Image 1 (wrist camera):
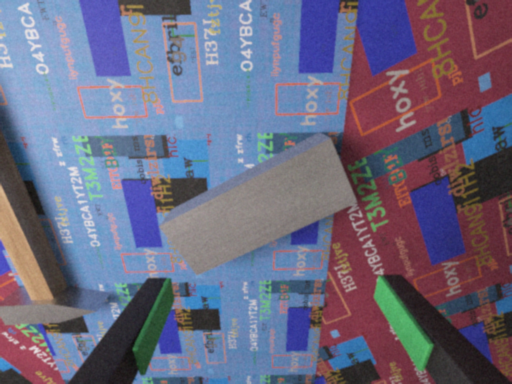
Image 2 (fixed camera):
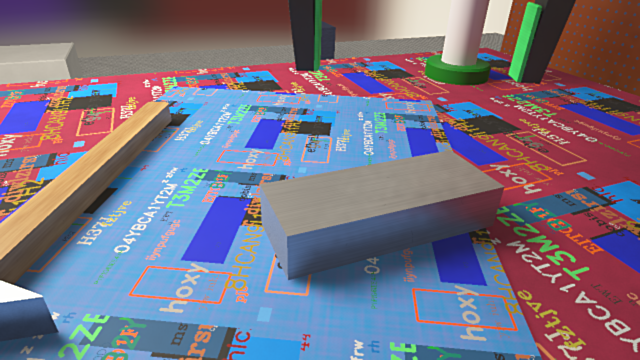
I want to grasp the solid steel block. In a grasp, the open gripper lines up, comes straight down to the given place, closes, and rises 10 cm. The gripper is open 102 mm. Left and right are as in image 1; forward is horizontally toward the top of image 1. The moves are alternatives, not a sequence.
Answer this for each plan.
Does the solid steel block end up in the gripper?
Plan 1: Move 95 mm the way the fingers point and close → No
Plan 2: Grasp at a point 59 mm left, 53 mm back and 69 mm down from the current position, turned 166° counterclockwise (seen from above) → No
